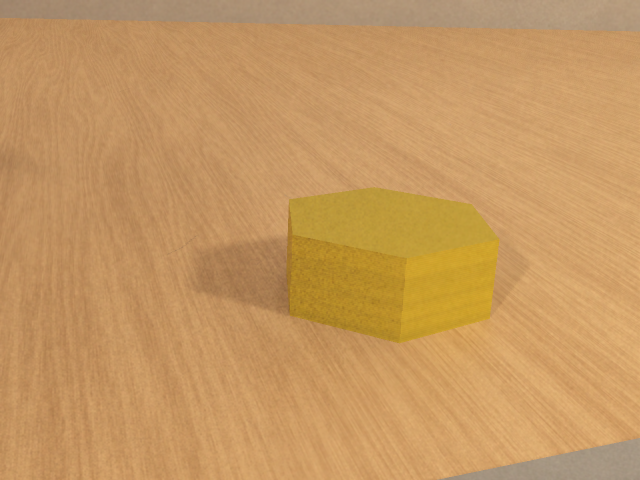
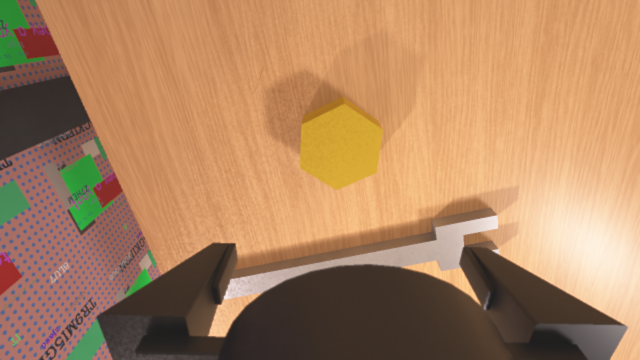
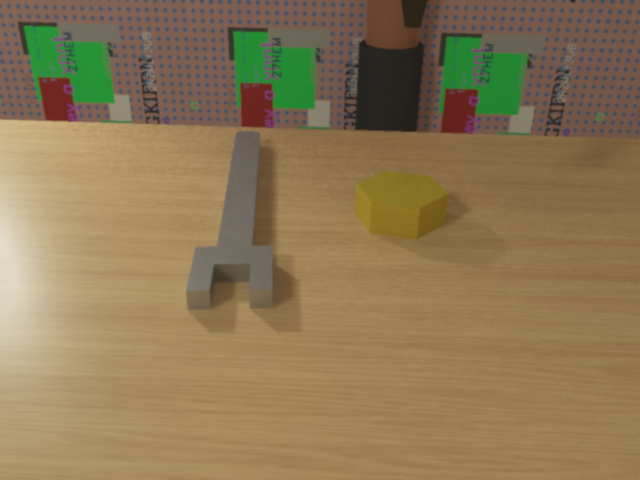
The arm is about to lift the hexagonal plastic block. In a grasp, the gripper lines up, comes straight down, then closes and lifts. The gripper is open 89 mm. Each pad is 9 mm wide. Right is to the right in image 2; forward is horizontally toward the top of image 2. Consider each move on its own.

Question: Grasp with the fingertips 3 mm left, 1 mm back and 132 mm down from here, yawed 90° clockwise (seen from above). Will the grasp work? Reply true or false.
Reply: true

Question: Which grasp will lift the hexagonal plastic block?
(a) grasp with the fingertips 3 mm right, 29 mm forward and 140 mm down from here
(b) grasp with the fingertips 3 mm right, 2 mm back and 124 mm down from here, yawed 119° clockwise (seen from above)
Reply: (b)

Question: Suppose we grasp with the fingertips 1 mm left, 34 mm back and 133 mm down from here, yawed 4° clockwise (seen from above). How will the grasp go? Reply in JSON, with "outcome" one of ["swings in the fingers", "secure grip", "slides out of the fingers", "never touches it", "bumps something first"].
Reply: {"outcome": "slides out of the fingers"}

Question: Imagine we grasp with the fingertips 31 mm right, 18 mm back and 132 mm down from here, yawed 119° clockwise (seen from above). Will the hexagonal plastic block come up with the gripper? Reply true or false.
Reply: false

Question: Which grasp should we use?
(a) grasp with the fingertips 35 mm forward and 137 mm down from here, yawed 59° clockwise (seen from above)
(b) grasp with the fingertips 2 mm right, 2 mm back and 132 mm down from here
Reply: (b)

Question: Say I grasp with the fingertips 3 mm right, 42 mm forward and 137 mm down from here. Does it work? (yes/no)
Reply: no

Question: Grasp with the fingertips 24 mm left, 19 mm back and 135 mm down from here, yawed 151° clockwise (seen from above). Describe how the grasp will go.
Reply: A finger hits the hexagonal plastic block on the way in.

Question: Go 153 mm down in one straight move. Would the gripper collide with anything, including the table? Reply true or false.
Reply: true

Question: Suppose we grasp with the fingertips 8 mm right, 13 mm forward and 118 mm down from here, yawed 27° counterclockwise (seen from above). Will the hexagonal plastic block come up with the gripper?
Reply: No
